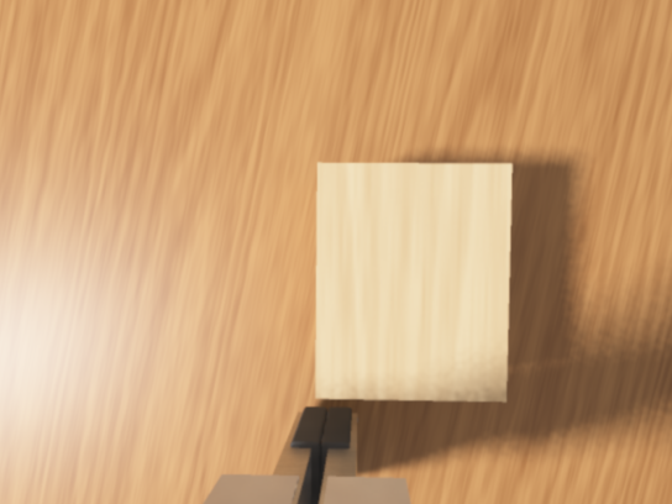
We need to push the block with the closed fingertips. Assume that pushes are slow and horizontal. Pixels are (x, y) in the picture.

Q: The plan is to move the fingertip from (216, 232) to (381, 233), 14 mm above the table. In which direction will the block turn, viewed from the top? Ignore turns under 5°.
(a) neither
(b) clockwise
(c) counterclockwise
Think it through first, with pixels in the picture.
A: In the picture, it goes mostly right.
The center of mass is at (405, 279).
The push's line passes above the center of mass.
Pushing right, above the center of mass, turns it clockwise.
Answer: b
